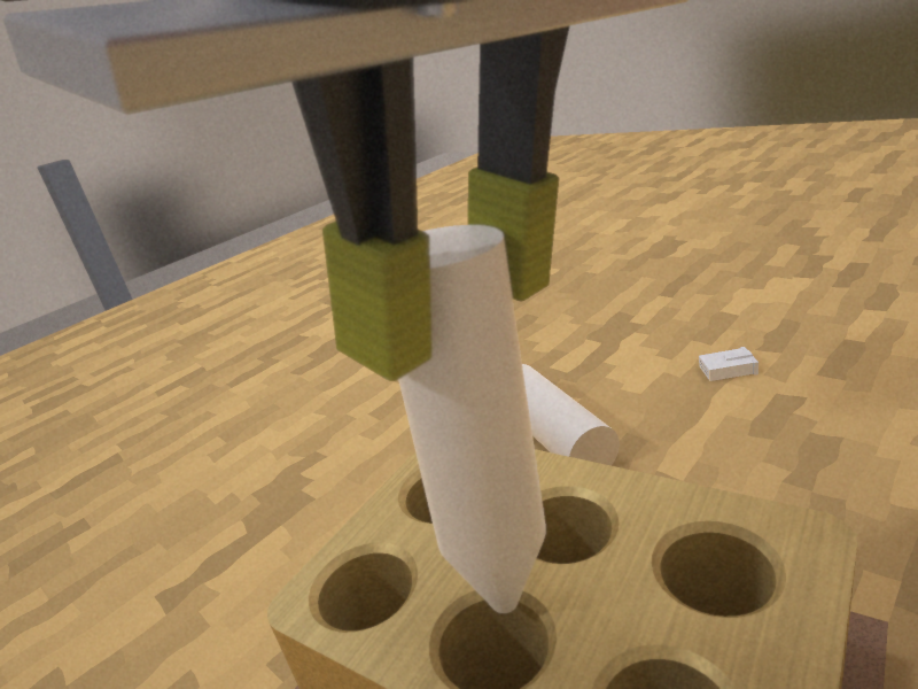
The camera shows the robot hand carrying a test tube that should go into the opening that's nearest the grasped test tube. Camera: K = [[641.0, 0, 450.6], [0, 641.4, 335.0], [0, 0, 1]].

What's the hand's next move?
Move the test tube 4.9 mm to the left and 7.4 mm toward the viewer. Then slide it straight in.

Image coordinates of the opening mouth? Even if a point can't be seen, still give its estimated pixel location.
(491, 638)

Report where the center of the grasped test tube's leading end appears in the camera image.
(504, 602)

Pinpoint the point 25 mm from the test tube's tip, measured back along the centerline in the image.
(489, 522)

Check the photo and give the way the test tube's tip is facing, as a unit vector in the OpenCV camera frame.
[0.17, 0.90, 0.41]

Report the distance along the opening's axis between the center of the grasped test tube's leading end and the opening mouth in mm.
1.6 mm

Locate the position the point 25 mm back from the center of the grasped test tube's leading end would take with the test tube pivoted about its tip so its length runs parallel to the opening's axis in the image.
(486, 524)

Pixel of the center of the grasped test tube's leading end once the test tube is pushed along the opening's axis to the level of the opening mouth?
(505, 607)

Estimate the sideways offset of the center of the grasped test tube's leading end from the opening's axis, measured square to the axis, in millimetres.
8.9

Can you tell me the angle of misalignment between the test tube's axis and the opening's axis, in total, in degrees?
2.0
